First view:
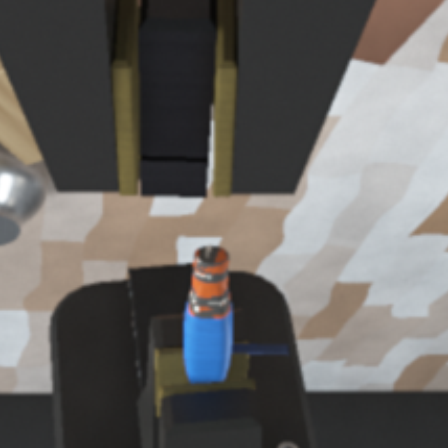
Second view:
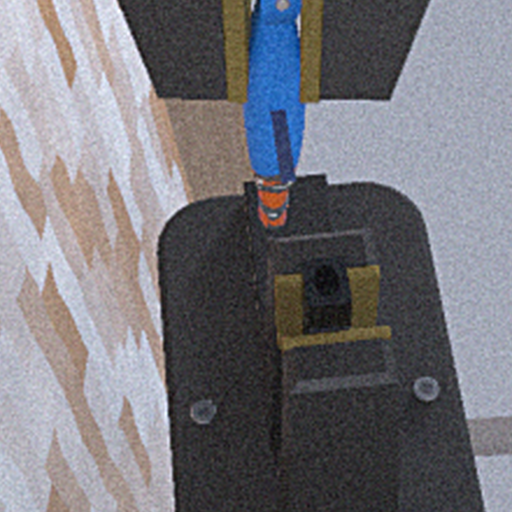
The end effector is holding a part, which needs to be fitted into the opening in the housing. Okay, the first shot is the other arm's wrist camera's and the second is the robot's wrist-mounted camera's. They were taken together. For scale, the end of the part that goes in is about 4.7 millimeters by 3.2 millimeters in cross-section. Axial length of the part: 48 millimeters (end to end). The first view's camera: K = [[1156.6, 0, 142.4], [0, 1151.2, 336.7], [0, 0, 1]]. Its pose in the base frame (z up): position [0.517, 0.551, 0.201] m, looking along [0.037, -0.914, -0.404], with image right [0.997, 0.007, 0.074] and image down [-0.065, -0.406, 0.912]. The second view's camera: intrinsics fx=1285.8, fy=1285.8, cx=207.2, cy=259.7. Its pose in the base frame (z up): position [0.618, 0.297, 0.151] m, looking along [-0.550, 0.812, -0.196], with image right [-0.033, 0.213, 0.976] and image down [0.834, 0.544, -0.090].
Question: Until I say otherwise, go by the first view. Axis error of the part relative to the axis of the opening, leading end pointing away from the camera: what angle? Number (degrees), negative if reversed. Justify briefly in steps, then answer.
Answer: Leading end at (211, 254)
30 mm back along its center line: (206, 374)
If it were straight, that would be at (202, 369)
The difference has a component of 5.1 px toward the camera
At about 5.54 px/mm, that's 5.1 / 5.54 = 0.9 mm
Its rear end leans asin(0.9 / 30) = 2° that way, so its leading end points away from the camera
Answer: 2

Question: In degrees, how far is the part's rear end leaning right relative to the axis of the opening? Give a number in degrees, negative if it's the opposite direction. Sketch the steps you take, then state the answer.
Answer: Leading end at (211, 254)
30 mm back along its center line: (206, 374)
If it were straight, that would be at (202, 369)
The difference has a component of 4.3 px right
At about 6.48 px/mm, that's 4.3 / 6.48 = 0.7 mm
Its rear end leans asin(0.7 / 30) = 1° that way, so its leading end points left
Answer: 1

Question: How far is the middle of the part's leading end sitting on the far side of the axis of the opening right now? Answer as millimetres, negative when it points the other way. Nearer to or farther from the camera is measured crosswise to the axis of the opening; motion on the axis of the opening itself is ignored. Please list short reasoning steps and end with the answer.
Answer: The first view: leading end at (211, 254), opening at (173, 176)
The second view: leading end at (272, 212), opening at (326, 280)
Let g be the gap along the axis, d the offset away from the first view's camera, and s the offset to the right in the first view
s ≈ 5.1 mm
In the first view it looks 10.1 mm out along the axis: 0.65 g - 0.76 d + 0.02 s = 10.1
In the second view it looks -6.3 mm across the axis (right is positive): -0.99 d + 0.17 s = -6.3
Solving: g = 23.8 mm, d = 7.2 mm
Answer: 7.2

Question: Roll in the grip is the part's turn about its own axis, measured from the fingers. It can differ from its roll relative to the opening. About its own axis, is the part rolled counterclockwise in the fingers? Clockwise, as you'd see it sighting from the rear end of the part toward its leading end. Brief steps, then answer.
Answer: Across its leading end, its midline runs from (193, 253) to (229, 254)
Square in the fingers, that would run from (193, 255) to (228, 252)
So it's rolled about 8° counterclockwise
Answer: Yes
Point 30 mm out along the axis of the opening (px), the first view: (169, 322)
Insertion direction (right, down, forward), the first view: [0.00, -0.53, -0.85]
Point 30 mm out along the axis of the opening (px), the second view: (328, 138)
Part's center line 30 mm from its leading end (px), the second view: (274, 33)
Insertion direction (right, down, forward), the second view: [0.07, 0.55, 0.83]
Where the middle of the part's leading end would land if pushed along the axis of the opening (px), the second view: (277, 320)
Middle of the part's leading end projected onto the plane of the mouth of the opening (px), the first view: (221, 130)

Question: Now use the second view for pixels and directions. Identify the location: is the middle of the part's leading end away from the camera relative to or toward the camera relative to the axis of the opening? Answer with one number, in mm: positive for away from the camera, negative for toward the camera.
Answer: -6.0
